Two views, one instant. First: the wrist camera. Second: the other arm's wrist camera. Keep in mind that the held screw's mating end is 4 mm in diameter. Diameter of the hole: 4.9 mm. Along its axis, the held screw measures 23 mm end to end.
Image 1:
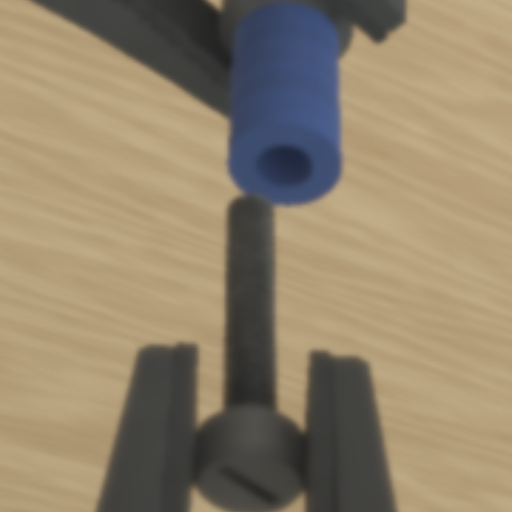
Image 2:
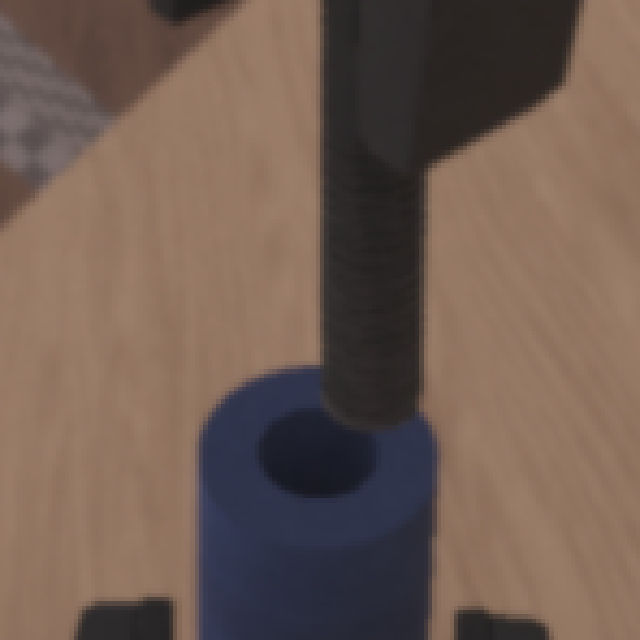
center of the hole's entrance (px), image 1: [284, 166]
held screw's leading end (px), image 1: [250, 209]
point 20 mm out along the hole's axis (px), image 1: [281, 380]
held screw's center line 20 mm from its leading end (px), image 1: [249, 440]
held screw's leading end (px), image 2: [371, 397]
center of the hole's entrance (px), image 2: [318, 451]
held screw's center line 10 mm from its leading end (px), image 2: [374, 181]
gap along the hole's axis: 4.6 mm
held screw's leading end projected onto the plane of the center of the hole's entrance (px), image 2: [368, 488]
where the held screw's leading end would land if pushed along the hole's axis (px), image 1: [252, 166]

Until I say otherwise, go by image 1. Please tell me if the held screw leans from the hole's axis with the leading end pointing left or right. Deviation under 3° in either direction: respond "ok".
ok

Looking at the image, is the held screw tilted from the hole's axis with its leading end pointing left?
yes

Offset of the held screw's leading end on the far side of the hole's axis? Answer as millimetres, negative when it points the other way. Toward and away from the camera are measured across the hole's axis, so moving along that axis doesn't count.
0.2

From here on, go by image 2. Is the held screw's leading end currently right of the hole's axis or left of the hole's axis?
right

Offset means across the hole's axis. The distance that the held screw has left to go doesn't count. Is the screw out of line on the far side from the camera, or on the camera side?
On the camera side, 1.8 mm.

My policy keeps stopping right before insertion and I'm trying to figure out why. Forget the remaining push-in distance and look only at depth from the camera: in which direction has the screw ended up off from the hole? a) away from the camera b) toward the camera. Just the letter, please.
b
